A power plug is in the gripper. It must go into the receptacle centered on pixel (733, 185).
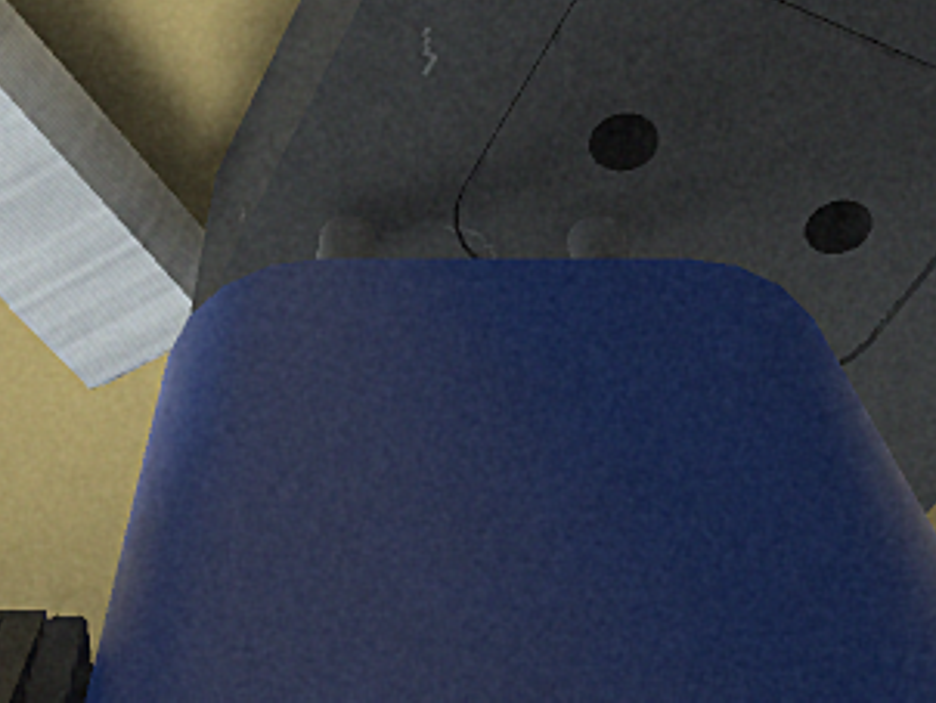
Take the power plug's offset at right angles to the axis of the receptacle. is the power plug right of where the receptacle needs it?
no

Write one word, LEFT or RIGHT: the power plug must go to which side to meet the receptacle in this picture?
RIGHT

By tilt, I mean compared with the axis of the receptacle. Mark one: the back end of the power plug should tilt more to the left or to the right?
left

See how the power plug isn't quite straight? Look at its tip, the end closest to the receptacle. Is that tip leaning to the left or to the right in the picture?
Left

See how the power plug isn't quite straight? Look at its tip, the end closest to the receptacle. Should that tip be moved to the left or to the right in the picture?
Right

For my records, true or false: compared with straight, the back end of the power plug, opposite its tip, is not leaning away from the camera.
True

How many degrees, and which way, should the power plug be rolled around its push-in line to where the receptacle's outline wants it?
24° clockwise.

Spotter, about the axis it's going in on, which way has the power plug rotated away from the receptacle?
Counterclockwise
